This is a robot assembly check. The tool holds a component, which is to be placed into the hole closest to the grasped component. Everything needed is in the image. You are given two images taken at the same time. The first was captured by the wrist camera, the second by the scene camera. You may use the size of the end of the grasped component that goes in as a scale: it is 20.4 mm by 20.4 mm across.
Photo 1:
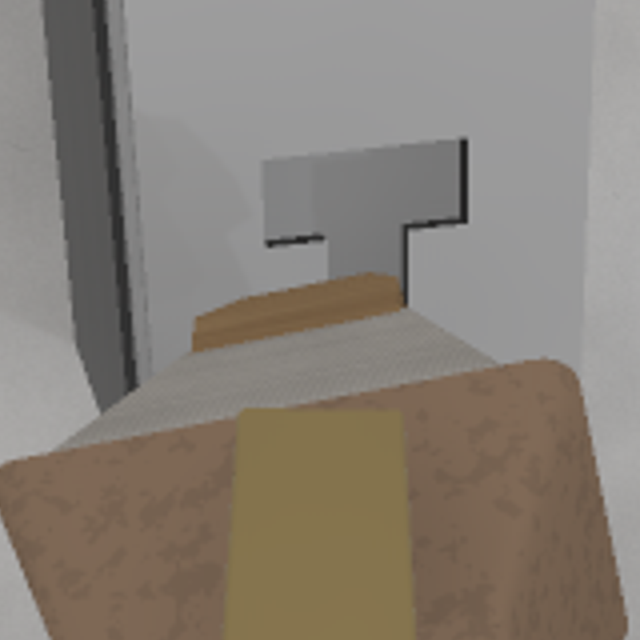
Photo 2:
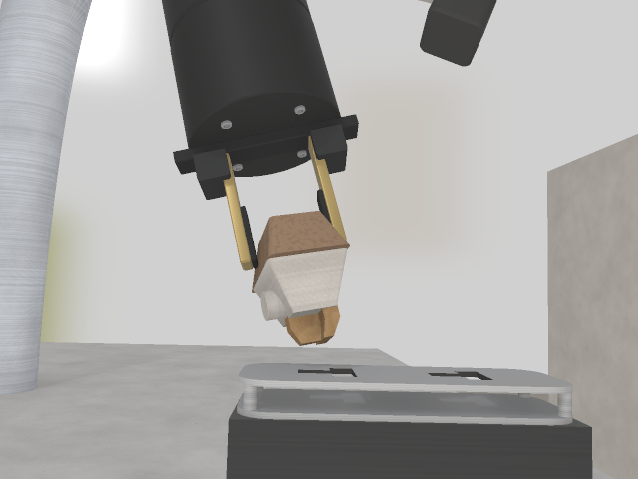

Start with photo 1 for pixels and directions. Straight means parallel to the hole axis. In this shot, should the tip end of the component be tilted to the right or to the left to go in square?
It should be tilted to the left.

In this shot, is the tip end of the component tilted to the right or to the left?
It's tilted to the right.

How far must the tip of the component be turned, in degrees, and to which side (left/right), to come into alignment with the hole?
15.0 degrees, left

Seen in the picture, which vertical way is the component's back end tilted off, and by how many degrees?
Down, 15.2°

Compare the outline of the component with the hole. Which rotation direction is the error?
Counterclockwise

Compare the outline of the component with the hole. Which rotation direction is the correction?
Clockwise

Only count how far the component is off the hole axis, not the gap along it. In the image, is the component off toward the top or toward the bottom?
Bottom

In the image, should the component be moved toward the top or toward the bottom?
Top

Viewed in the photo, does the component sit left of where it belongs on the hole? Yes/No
Yes
